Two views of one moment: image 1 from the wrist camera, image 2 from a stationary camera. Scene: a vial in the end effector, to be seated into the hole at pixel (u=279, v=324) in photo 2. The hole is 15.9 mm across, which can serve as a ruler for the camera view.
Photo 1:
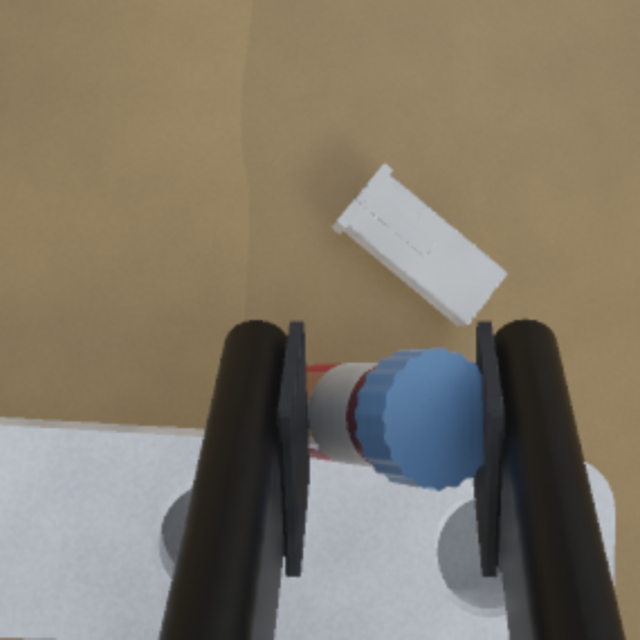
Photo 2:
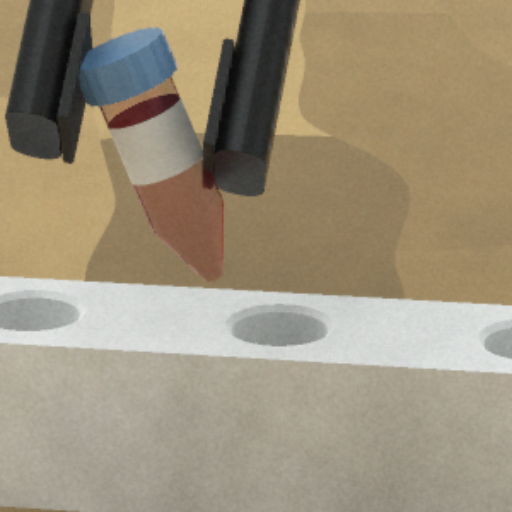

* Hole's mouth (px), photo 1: (213, 540)
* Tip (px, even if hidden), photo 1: (283, 408)
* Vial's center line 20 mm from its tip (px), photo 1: (354, 413)
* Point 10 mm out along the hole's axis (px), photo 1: (214, 549)
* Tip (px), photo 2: (214, 277)
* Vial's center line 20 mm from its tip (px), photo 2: (165, 162)
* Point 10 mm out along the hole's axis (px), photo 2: (279, 267)
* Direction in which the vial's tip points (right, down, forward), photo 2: [0.36, 0.87, 0.33]
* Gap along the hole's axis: 16 mm
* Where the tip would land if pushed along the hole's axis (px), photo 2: (214, 368)
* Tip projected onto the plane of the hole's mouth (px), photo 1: (276, 406)
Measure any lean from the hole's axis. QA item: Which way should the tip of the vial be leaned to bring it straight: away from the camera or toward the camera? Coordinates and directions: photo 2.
The tip should be leaned 3° away from the camera.
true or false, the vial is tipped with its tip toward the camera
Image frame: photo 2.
true
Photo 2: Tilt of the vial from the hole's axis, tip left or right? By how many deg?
22° right
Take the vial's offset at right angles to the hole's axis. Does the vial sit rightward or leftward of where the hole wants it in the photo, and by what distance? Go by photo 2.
Leftward, 10 mm
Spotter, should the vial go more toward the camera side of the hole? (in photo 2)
No
